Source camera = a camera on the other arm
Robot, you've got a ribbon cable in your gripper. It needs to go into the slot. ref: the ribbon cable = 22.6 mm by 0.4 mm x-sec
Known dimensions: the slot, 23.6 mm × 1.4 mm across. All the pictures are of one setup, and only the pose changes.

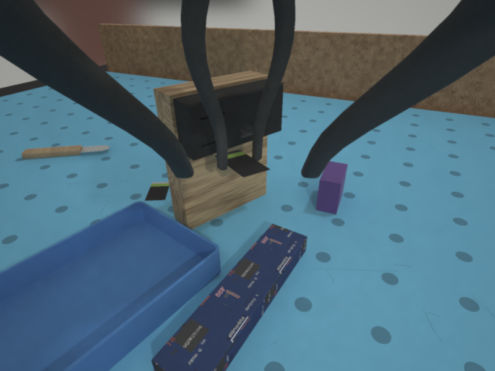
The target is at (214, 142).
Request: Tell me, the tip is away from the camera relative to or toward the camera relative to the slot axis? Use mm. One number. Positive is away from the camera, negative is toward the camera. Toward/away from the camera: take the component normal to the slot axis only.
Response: 1.6
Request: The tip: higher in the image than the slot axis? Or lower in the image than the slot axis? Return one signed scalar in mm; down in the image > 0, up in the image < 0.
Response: 2.1
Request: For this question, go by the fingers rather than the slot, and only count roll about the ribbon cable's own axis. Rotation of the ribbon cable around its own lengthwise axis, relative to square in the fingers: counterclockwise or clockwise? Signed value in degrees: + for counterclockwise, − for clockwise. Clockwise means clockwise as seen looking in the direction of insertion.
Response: 0.0
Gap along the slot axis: 17.4 mm

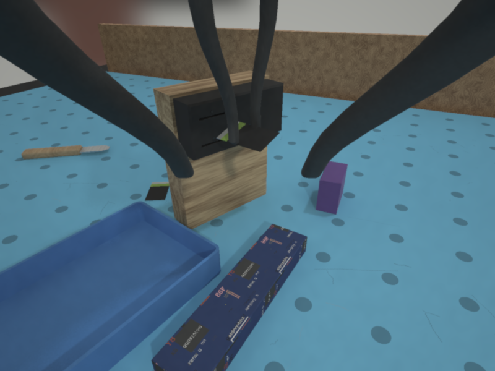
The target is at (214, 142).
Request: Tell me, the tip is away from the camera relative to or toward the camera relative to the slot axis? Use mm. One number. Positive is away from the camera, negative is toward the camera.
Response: -10.0
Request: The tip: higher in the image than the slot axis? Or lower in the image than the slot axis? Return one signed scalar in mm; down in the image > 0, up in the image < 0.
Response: -13.1
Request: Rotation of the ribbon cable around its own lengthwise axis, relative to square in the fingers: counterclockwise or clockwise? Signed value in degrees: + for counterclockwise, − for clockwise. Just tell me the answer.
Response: 16.7
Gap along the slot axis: 18.1 mm

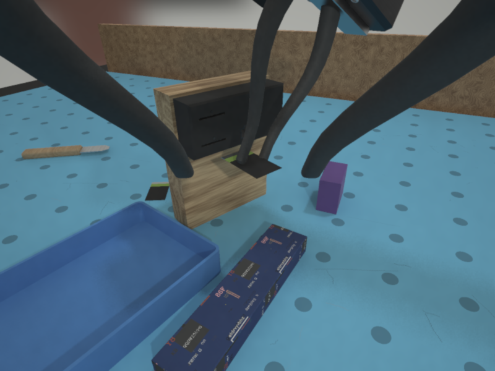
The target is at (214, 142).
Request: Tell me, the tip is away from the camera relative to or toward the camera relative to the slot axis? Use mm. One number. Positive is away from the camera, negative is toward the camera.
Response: -0.3
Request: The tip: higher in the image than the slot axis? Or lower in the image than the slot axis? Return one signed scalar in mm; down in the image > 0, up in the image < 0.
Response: -0.1
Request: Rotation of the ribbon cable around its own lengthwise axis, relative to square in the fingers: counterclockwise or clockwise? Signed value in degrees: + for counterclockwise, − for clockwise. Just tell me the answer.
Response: 27.6
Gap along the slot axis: 26.2 mm

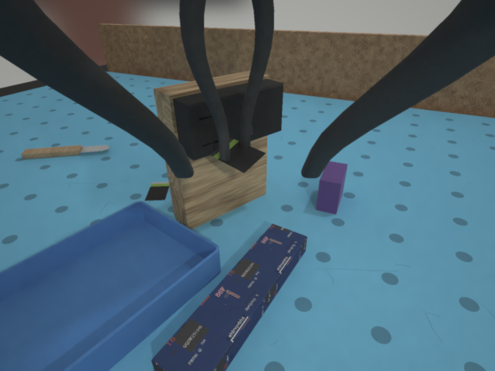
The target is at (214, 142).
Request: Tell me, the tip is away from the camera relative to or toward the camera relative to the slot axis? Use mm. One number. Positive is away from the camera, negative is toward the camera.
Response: 0.3
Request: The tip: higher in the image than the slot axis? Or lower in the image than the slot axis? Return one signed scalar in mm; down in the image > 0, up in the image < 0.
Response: 0.2
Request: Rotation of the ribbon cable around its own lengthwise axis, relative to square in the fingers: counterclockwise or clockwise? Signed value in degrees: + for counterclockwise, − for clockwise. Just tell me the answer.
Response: 21.1
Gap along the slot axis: 8.9 mm

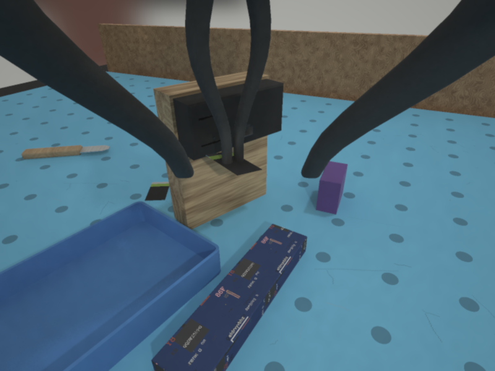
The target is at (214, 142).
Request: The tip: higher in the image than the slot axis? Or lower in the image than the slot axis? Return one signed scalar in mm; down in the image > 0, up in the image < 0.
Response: 5.6
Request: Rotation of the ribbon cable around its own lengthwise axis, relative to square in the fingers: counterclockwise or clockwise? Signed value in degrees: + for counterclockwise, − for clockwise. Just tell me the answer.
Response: -8.5
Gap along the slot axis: 10.4 mm

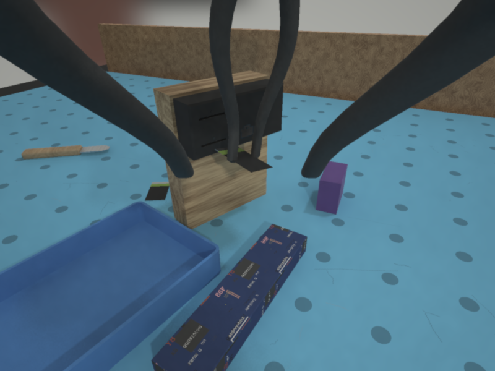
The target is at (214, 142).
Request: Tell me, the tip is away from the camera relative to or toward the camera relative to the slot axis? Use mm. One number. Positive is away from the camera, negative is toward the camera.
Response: 1.6
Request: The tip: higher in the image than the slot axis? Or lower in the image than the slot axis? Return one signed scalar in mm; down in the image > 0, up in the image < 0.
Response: -1.0
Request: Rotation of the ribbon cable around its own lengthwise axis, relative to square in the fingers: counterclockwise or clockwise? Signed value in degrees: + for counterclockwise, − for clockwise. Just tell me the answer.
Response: -3.0
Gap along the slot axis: 13.9 mm

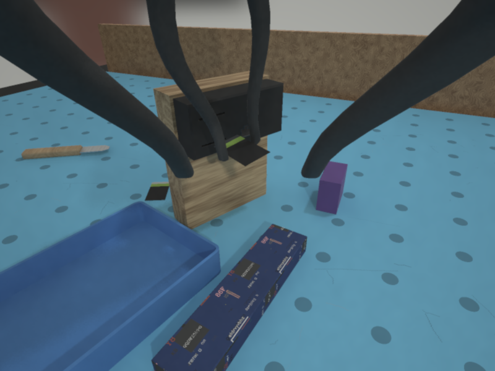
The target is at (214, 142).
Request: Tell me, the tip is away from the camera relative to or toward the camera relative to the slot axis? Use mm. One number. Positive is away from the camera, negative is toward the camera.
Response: 0.1
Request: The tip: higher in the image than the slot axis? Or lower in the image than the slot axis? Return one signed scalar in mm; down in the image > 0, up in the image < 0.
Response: -5.7
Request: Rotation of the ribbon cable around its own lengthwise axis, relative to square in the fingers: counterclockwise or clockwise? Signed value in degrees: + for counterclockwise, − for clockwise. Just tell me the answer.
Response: 0.0
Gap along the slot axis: 11.5 mm

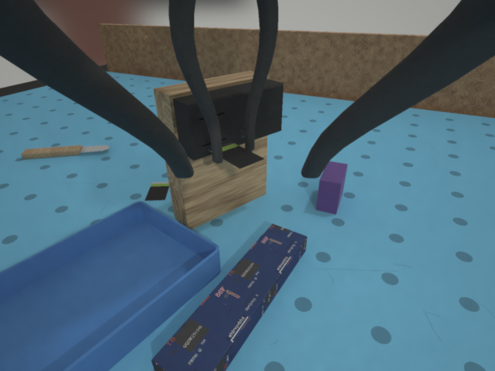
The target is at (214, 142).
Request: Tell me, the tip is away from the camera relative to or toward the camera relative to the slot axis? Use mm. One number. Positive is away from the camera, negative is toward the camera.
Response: 0.0
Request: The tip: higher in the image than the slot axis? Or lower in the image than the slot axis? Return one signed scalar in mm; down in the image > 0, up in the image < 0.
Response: 0.0
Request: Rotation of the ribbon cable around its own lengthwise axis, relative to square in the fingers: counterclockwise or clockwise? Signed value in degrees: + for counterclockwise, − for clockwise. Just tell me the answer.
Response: 0.0
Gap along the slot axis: 8.1 mm
